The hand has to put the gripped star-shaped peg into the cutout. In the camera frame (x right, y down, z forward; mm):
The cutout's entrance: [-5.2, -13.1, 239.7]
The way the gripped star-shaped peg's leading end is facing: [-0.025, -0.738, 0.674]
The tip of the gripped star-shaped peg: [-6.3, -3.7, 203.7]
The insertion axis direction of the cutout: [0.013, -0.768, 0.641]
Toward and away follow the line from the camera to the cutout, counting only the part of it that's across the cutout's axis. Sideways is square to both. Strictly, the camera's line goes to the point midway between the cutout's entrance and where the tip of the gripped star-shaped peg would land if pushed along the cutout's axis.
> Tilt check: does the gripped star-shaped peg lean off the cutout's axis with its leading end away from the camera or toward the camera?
Away

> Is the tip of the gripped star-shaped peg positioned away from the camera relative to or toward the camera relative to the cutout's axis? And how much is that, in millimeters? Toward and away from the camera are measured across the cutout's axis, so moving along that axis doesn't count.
Toward, 21.6 mm

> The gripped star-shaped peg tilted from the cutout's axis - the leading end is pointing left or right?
Left

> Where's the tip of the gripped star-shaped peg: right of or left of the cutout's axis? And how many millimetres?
Left, 1.8 mm
